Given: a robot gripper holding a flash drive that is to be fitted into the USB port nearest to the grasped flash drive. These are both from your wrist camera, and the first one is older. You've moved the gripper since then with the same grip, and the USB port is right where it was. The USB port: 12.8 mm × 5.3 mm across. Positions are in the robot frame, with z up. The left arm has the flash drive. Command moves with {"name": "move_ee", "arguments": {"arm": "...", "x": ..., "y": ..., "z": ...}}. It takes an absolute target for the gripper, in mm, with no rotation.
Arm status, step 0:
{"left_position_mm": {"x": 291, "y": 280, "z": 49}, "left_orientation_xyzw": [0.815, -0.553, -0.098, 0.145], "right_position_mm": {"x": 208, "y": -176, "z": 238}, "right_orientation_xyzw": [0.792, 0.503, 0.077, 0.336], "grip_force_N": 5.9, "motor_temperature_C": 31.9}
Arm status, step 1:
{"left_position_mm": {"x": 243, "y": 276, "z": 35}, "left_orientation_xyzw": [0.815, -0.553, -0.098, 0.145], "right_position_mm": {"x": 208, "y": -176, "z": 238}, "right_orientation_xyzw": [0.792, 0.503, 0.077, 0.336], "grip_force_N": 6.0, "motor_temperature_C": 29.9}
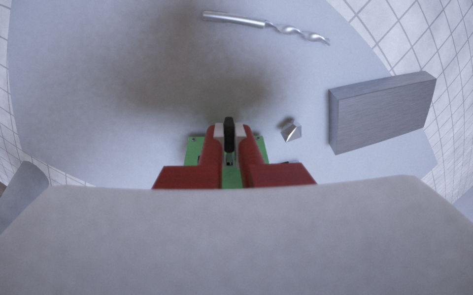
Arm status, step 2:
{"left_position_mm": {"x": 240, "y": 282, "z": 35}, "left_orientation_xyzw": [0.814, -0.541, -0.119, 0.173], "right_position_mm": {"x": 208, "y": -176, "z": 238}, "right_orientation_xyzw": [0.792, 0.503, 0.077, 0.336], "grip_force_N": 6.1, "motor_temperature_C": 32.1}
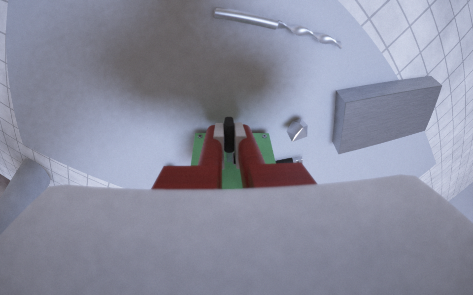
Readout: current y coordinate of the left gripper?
282 mm
